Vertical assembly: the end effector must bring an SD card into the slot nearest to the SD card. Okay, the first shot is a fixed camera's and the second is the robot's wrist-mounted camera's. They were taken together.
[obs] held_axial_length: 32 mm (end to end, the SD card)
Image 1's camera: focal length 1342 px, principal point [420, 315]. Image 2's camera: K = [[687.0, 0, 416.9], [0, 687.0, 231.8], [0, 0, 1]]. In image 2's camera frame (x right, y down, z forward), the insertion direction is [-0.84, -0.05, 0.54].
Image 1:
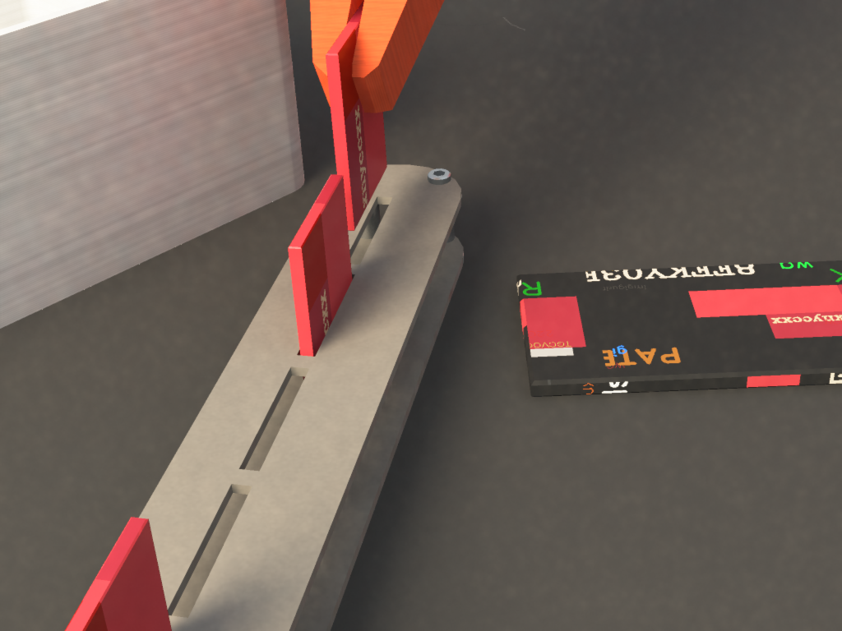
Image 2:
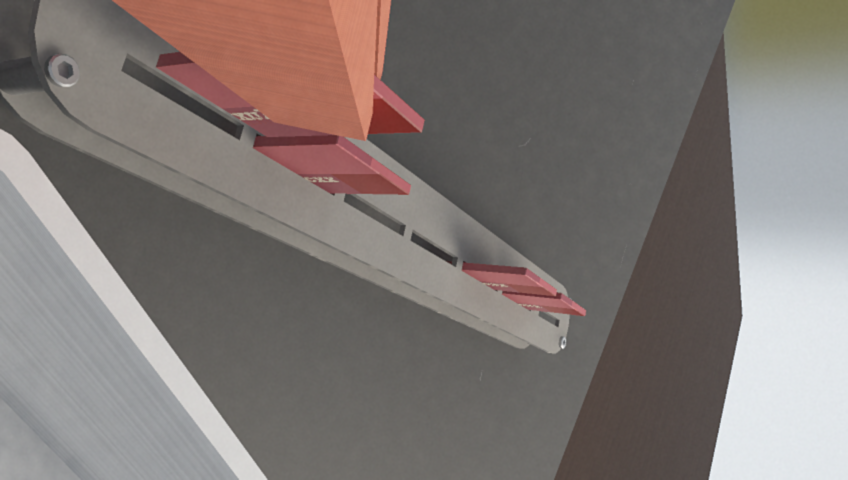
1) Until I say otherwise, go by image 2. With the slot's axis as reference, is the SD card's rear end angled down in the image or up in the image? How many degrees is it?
0°
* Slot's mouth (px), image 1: [368, 229]
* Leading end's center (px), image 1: [365, 198]
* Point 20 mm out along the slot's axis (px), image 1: [360, 127]
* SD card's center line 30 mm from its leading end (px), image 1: [351, 37]
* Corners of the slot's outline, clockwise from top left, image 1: [377, 196], [392, 197], [359, 264], [343, 263]
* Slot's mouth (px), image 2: [188, 100]
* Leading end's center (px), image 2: [217, 99]
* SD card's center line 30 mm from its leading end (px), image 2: [368, 87]
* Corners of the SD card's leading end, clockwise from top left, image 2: [158, 54], [269, 126], [266, 137], [154, 67]
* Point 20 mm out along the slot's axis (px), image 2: [277, 92]
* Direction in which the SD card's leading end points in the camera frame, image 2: [-0.84, -0.05, 0.54]
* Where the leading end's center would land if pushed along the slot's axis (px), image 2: [190, 101]
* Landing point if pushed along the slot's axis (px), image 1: [368, 230]
